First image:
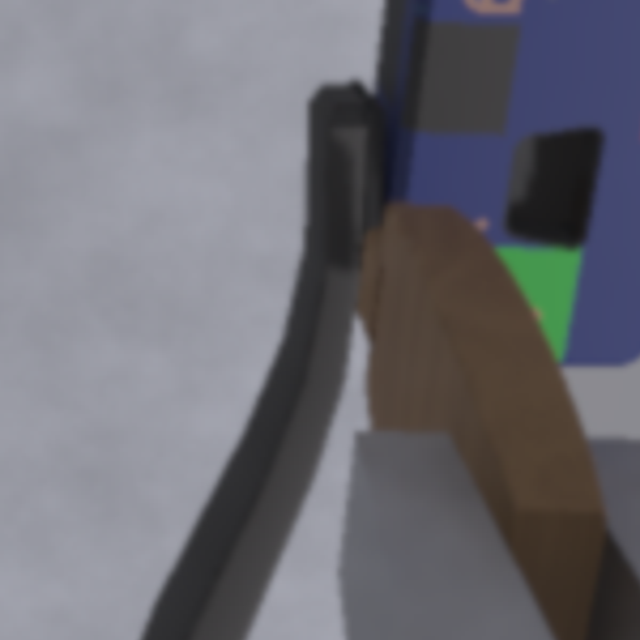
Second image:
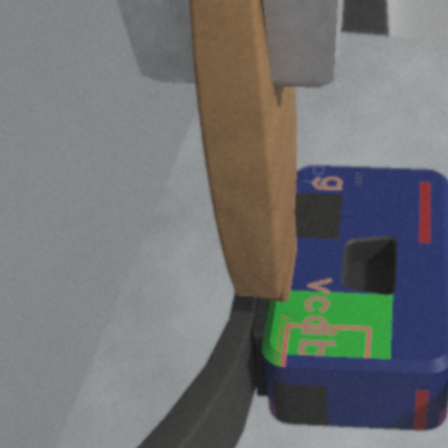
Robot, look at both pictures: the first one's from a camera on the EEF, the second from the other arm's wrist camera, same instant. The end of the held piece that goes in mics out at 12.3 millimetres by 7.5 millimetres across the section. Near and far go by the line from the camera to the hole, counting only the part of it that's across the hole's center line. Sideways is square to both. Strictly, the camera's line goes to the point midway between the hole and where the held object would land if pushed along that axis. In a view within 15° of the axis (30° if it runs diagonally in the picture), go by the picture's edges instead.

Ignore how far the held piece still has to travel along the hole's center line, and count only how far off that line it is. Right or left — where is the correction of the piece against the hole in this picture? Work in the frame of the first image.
Right

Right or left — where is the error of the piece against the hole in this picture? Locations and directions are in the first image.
Left
